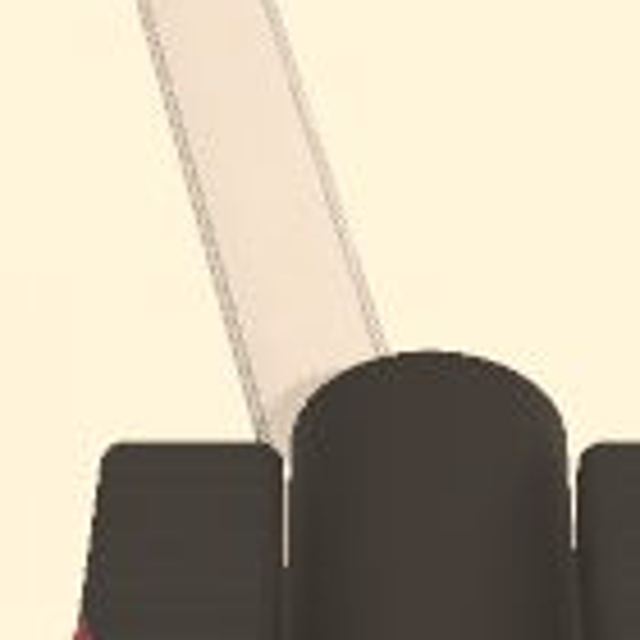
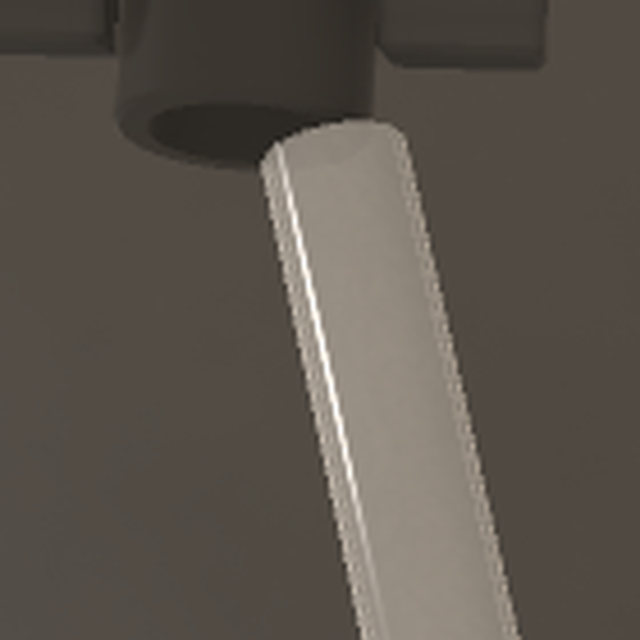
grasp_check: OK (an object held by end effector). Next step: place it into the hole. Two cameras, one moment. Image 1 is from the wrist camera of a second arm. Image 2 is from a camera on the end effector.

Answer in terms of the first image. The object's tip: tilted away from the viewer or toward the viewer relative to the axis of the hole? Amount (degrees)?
away, 5°
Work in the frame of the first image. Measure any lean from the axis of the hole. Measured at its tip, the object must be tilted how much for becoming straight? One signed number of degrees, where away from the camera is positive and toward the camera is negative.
-5°
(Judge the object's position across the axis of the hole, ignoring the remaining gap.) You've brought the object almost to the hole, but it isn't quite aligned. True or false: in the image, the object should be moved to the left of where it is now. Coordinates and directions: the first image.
False
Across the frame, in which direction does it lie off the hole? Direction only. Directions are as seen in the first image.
left
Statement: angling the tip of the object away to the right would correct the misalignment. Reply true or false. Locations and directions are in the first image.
false
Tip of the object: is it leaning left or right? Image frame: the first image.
Right.
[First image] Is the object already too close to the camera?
Yes
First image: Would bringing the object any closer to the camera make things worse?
Yes
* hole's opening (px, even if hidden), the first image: (428, 441)
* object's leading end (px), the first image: (330, 417)
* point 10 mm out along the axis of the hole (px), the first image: (425, 304)
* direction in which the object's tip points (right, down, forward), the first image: [0.25, 0.63, -0.74]
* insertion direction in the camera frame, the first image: [0.00, 0.58, -0.81]
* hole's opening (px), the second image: (243, 134)
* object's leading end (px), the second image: (333, 153)
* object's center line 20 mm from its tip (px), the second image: (405, 480)
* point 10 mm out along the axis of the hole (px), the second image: (234, 302)
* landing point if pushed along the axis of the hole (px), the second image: (334, 134)
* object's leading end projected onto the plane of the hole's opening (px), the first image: (329, 434)
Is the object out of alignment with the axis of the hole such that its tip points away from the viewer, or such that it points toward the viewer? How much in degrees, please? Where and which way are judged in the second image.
away, 6°
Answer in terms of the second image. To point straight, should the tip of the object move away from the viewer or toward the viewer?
toward
